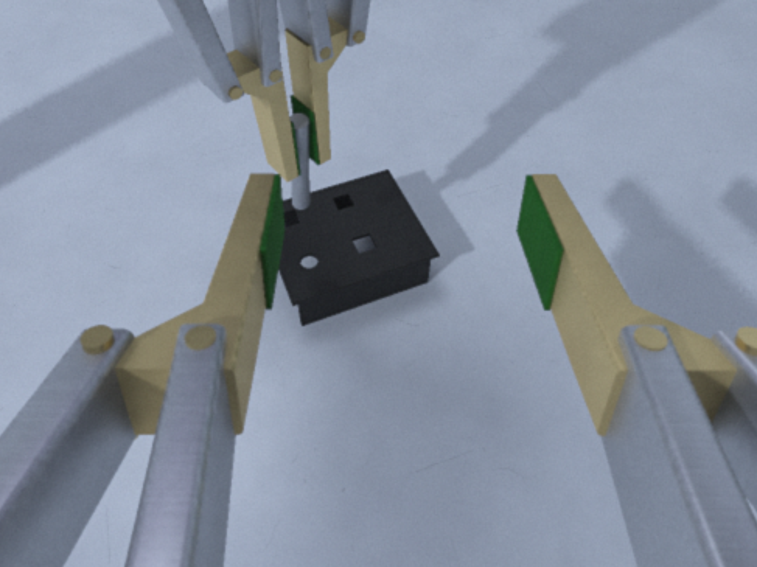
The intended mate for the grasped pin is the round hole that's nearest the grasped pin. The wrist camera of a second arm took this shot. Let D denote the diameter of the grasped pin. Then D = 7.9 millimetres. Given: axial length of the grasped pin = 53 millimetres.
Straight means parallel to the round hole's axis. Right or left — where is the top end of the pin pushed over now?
It is pushed over to the right.

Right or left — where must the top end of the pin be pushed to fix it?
It must be pushed to the left.

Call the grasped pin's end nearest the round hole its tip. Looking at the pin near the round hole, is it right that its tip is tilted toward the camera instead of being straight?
No

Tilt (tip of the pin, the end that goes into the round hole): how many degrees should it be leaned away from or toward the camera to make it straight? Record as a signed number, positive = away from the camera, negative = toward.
-7°

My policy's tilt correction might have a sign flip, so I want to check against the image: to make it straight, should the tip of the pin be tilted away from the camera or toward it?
The tip should be tilted toward the camera.

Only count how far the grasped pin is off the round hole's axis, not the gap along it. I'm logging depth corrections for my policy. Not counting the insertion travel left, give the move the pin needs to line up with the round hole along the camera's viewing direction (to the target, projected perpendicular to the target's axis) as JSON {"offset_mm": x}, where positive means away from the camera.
{"offset_mm": -1.6}

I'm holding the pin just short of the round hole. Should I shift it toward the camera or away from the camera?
I should shift it toward the camera.

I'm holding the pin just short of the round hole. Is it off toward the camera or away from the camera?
It's off away from the camera.
